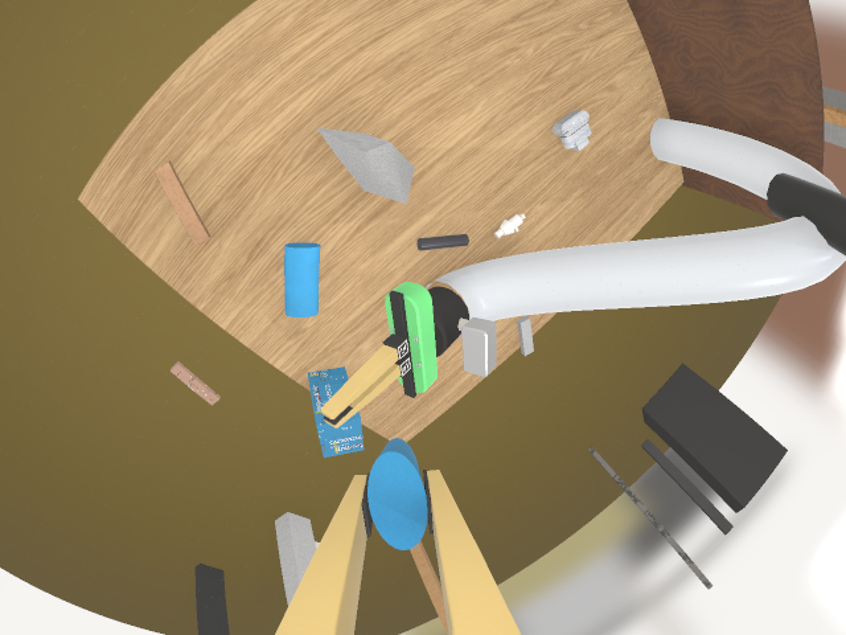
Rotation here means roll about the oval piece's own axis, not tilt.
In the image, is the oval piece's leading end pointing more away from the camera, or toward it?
Away

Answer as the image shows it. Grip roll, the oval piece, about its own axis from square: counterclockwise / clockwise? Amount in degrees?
Counterclockwise, 4°

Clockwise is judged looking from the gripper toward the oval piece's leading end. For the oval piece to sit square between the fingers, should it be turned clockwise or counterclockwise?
Clockwise

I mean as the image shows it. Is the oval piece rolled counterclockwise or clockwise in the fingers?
Counterclockwise
